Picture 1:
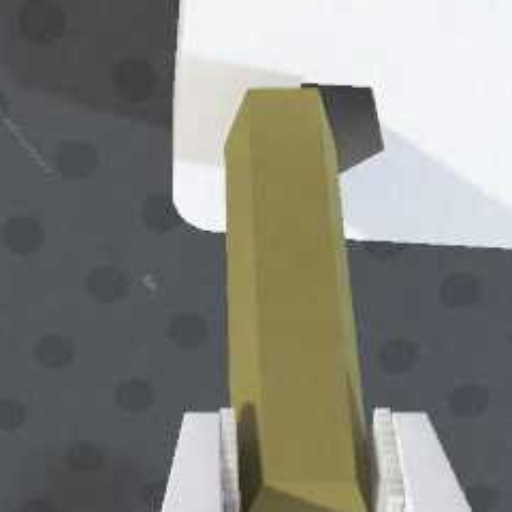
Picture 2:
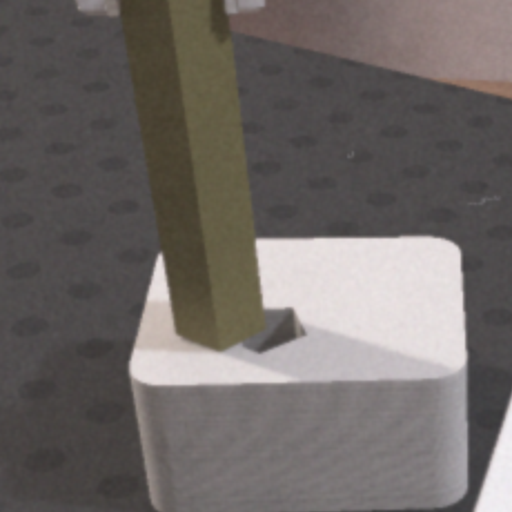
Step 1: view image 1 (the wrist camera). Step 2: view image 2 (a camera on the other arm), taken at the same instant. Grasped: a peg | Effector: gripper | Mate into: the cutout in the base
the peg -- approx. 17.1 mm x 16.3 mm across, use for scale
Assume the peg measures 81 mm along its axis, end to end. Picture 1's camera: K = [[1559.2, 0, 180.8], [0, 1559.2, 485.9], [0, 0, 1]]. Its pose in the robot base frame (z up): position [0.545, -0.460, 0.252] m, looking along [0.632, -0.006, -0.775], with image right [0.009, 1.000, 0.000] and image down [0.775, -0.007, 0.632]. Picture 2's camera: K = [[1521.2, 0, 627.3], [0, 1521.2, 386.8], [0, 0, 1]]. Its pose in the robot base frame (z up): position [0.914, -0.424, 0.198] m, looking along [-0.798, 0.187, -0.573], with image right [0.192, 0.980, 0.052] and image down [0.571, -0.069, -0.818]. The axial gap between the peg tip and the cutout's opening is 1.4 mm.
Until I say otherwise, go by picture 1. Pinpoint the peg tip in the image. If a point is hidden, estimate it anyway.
(280, 129)

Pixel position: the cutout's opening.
(331, 129)

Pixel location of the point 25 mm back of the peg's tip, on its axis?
(287, 231)

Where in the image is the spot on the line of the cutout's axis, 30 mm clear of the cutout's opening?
(347, 227)

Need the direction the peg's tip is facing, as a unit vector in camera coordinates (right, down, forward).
[0.01, -0.73, 0.68]

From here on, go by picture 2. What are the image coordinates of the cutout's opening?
(263, 328)

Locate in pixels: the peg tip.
(221, 322)

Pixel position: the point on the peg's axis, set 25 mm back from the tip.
(206, 219)

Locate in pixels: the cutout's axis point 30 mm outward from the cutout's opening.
(249, 192)

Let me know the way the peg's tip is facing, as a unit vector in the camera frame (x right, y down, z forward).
[-0.07, 0.73, 0.68]

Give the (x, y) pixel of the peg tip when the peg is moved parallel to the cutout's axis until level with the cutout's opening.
(222, 328)

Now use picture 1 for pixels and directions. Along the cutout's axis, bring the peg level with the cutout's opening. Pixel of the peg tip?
(280, 125)

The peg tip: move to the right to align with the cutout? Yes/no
Yes

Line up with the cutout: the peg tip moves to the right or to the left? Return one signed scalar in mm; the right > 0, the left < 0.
8

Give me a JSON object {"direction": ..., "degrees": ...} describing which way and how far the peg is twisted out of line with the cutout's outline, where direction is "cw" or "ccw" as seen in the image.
{"direction": "ccw", "degrees": 4}

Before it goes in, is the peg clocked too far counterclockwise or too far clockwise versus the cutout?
counterclockwise

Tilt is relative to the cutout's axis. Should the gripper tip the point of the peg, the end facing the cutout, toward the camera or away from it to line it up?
Away from it

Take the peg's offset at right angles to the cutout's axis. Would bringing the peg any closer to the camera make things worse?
Yes

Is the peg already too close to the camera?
Yes

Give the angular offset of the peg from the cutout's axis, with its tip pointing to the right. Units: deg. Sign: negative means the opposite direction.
2

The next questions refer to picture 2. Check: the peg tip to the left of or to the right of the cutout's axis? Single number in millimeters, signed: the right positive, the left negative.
-8

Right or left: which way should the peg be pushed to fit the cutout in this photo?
It should be pushed to the right.
